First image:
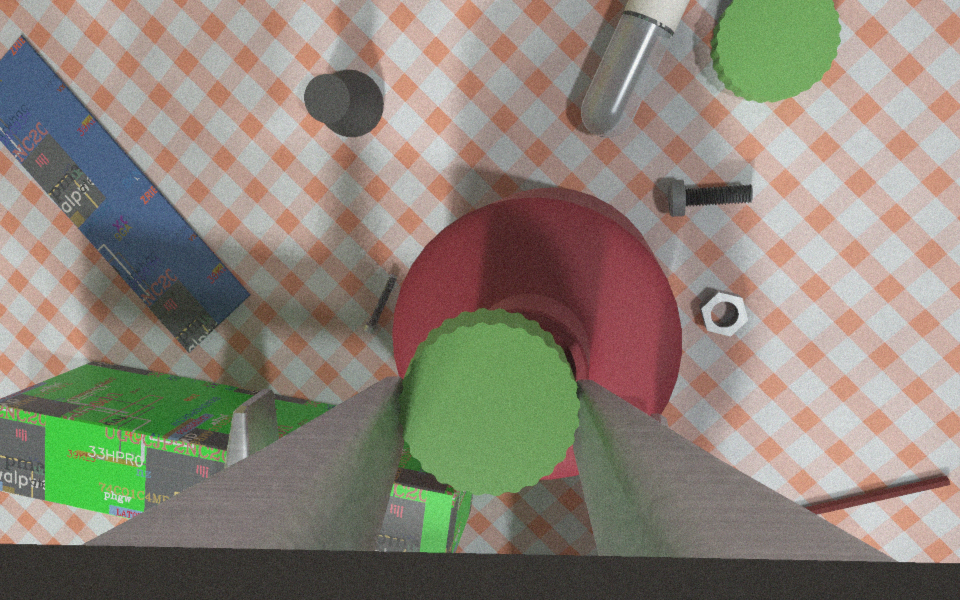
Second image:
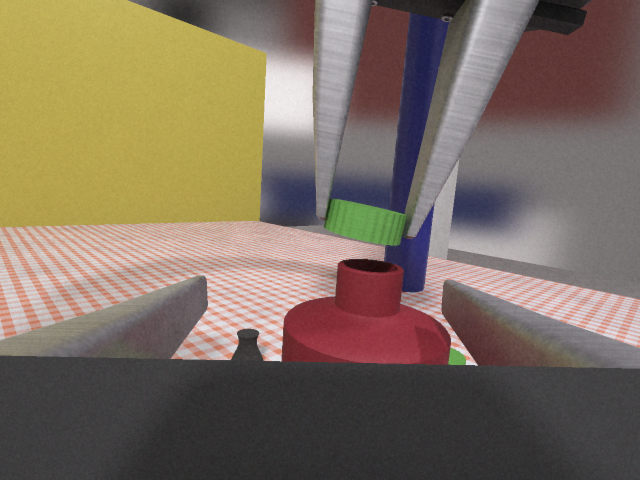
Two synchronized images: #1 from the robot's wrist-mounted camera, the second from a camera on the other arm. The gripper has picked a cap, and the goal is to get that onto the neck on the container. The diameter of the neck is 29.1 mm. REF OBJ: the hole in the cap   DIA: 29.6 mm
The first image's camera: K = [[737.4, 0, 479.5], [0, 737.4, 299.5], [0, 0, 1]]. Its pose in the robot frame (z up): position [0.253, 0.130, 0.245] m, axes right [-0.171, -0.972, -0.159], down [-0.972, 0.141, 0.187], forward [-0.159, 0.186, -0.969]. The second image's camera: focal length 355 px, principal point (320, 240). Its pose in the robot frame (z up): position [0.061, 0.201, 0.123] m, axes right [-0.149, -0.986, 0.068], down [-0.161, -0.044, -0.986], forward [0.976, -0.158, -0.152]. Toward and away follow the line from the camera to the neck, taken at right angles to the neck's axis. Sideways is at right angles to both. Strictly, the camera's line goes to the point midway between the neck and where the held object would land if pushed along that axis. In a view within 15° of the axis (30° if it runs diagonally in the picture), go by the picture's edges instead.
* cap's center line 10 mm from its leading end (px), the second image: (366, 212)
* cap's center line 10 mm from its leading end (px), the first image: (489, 406)
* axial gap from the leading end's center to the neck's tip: 13.3 mm
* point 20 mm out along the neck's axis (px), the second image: (374, 220)
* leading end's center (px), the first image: (489, 389)
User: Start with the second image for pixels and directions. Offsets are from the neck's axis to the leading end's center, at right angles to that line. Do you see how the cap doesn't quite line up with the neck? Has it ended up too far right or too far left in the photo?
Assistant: It's ended up too far left.
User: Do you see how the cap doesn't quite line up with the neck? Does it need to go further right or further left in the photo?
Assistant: It needs to go further right.
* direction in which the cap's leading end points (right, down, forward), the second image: [-0.21, 0.97, 0.16]
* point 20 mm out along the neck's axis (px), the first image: (511, 403)
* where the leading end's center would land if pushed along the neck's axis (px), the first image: (498, 371)
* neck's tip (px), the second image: (370, 265)
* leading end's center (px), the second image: (361, 235)
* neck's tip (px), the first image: (521, 373)
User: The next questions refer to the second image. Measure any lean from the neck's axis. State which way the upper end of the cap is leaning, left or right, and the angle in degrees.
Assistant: Right, 8 degrees
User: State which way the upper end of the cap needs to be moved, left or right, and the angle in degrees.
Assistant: Left, 8 degrees
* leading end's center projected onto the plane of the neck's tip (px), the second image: (358, 264)
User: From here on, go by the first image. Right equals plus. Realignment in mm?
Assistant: 5.0 mm
